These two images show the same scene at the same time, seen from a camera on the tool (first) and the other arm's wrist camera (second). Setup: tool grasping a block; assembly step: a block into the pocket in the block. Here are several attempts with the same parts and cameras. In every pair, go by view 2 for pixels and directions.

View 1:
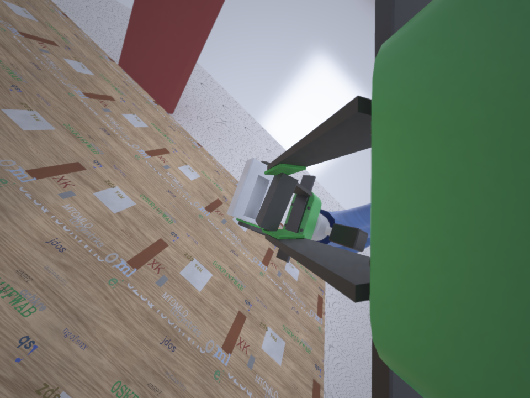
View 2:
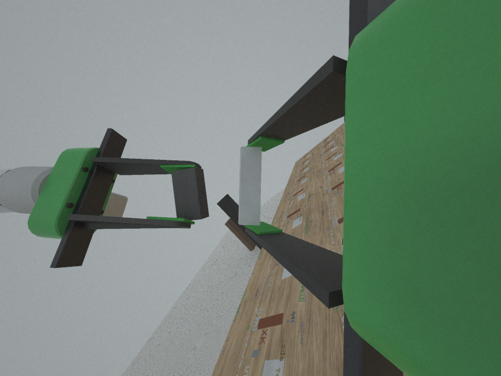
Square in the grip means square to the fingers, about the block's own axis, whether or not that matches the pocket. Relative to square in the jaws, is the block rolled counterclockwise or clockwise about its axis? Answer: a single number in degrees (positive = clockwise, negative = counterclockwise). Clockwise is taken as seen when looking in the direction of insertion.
+20

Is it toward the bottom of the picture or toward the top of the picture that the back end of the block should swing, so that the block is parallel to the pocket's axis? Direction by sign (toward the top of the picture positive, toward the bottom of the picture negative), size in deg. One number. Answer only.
+9

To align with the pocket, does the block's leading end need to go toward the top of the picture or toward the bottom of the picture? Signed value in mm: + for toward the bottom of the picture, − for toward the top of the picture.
-2.2

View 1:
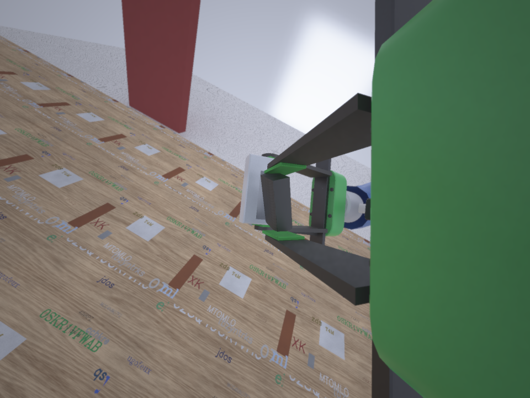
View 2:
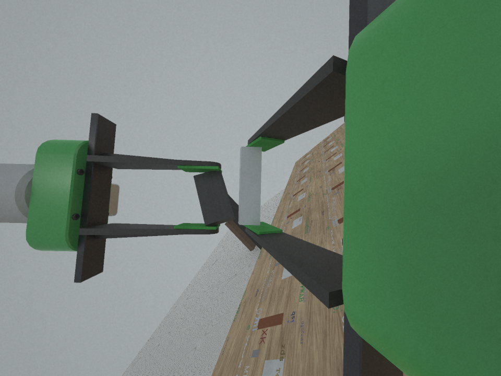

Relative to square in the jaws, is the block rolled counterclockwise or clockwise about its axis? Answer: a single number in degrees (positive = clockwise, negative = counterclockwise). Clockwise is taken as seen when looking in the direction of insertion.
-17

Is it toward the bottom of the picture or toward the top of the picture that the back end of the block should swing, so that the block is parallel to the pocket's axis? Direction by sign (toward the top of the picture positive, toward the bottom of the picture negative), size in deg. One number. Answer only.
+18

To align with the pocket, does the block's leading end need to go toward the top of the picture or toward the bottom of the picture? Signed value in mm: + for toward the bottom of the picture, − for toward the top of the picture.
-2.2

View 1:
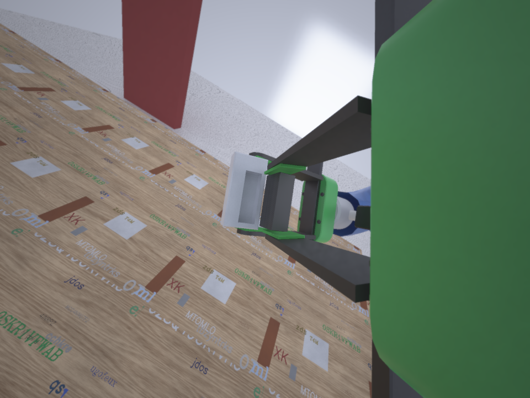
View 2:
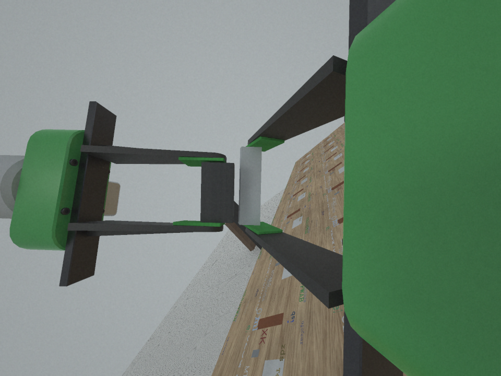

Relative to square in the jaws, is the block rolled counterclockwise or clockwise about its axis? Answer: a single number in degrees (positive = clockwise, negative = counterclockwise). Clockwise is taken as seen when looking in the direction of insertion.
+7

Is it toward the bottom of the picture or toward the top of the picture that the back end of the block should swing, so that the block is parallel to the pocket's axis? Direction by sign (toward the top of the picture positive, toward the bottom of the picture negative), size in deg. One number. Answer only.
+1

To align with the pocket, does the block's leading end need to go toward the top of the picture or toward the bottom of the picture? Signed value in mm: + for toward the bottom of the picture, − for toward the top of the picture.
-1.3

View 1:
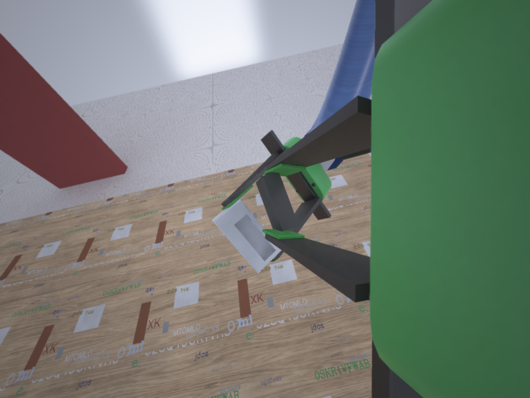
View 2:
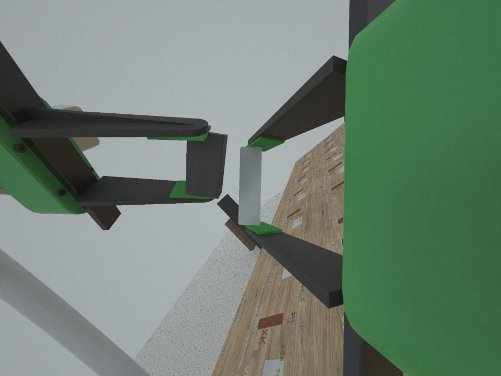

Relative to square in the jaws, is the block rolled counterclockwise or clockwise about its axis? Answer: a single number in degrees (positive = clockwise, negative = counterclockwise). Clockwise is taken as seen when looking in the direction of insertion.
-21

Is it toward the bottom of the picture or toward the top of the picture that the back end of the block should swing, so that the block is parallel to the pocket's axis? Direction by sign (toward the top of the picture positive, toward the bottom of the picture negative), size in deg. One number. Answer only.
-8

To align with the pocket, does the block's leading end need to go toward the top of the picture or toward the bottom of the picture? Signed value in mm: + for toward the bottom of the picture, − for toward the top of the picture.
+18.3
